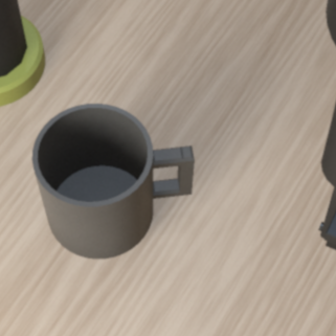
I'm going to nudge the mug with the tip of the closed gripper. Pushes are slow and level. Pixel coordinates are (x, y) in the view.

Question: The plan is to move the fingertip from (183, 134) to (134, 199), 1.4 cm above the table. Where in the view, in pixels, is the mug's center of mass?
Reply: (105, 187)

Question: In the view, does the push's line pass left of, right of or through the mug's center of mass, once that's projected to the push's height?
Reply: Right of it

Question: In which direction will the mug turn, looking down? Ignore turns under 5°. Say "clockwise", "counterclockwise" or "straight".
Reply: clockwise
